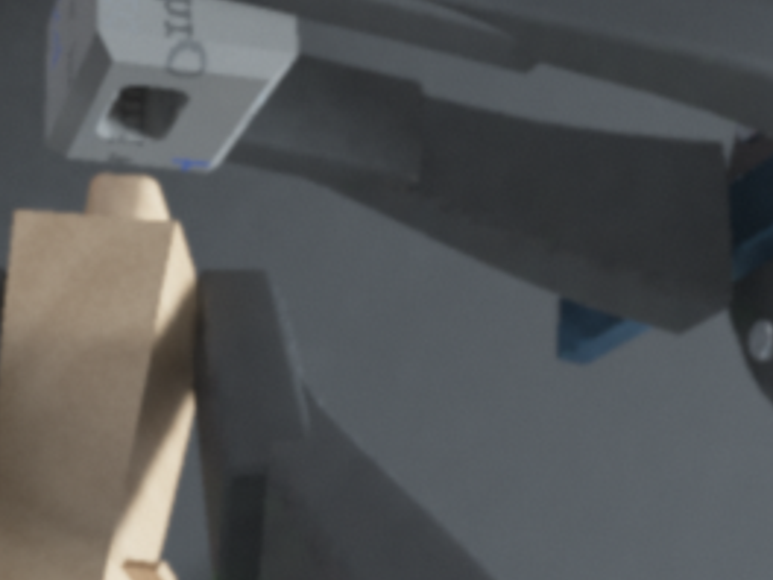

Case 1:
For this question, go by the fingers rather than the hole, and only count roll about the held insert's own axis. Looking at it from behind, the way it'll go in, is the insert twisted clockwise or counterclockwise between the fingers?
counterclockwise
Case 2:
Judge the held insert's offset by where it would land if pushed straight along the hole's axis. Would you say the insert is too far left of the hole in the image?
Yes
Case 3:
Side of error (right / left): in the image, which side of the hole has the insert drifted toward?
Left
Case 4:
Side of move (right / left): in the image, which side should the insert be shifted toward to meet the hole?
Right
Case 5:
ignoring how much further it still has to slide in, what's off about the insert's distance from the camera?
it's too close
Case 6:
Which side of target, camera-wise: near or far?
Near.
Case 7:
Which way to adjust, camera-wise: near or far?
Far.
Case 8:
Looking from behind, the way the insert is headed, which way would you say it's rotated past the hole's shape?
Counterclockwise.
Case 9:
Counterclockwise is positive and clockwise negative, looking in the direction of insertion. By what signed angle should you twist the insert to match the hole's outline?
-24°
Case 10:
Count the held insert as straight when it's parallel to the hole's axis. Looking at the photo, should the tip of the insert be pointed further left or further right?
It should be pointed further left.
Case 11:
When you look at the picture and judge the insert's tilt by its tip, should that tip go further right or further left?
The tip should go further left.
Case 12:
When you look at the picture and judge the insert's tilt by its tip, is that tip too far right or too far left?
The tip is too far right.
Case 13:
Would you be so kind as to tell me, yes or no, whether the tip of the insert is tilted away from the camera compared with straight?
Yes
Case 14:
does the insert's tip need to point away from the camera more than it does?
no
